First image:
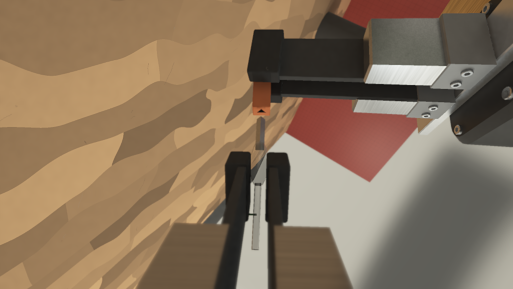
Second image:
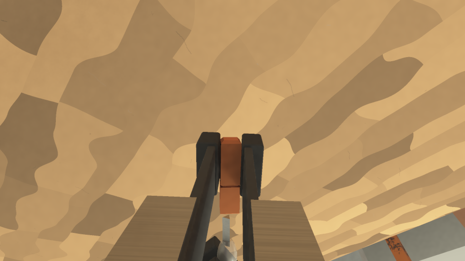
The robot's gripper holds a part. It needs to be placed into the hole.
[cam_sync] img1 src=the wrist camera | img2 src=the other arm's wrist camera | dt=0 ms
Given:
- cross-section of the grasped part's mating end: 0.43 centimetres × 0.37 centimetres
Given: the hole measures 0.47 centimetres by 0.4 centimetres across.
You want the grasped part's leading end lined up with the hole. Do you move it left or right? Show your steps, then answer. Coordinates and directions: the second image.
Tip at [227, 216], hole at [229, 209]
Gap along the axis ≈ 4.2 mm
Pushed straight in, it lands at [227, 209]
Its miss has a component of 1.9 px left
Scale that way ≈ 1.94 px/mm
Offset = 1.9 / 1.94 = 1.0 mm
=> Right

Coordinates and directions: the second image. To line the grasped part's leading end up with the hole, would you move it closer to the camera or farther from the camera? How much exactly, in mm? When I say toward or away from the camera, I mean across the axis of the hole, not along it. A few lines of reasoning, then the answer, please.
The second image: tip at [227, 216], hole at [229, 209]
The first image: tip at [260, 118], hole at [261, 111]
Let g be the gap along the axis, d the offset away from the second image's camera, and s the offset to the right in the second image
s ≈ -1.0 mm
In the second image it looks 3.6 mm out along the axis: 0.86 g - 0.51 d = 3.6
In the first image it looks -0.1 mm across the axis (right is positive): -0.99 d + 0.11 s = -0.1
Solving: g = 4.2 mm, d = 0.0 mm
=> 0.0 mm

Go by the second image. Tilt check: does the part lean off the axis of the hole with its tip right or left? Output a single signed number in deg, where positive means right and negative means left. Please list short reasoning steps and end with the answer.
Tip at [227, 216]
20 mm back along its center line: [227, 250]
If it were straight, that would be at [226, 250]
The difference has a component of 0.6 px right
At about 1.87 px/mm, that's 0.6 / 1.87 = 0.3 mm
Its rear end leans asin(0.3 / 20) = 1° that way, so its tip points left
=> -1

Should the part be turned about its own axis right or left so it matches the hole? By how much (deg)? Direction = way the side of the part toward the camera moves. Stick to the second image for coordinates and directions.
Hard to tell from this view: probably between 15° left and 13° right. I'd look again from closer, or from another side.
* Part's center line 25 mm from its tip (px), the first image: [258, 167]
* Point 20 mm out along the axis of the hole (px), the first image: [260, 148]
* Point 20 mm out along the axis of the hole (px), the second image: [228, 243]
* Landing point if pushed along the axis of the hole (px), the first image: [261, 110]
